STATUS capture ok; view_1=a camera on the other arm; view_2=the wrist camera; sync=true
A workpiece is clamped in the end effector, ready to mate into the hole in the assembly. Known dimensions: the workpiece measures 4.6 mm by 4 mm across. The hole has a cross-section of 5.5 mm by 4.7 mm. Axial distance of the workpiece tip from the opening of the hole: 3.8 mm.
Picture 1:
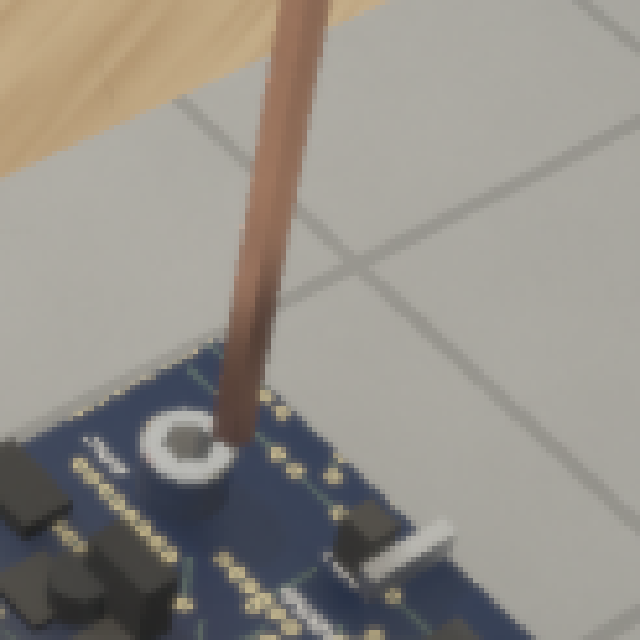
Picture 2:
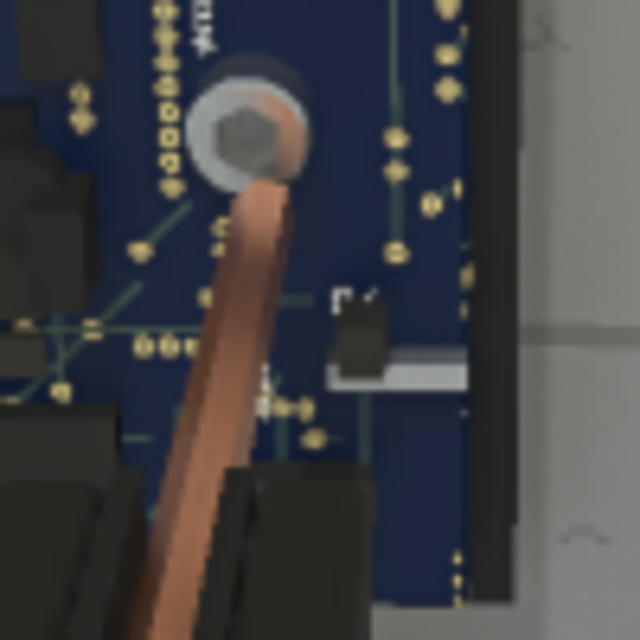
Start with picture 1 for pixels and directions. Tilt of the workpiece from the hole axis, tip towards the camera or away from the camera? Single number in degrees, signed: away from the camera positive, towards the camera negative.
-1
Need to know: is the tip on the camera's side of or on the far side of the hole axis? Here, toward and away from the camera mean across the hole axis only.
Camera's side
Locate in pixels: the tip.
(232, 433)
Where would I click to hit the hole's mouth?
(189, 442)
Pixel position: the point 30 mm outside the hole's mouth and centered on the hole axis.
(231, 210)
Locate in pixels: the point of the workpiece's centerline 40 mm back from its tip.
(289, 94)
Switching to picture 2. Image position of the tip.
(264, 206)
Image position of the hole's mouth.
(246, 140)
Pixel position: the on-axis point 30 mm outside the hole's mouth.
(212, 289)
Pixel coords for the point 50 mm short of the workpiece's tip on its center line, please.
(206, 471)
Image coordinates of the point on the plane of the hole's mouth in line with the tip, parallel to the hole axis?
(268, 189)
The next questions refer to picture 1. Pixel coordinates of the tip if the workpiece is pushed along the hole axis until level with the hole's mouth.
(226, 460)
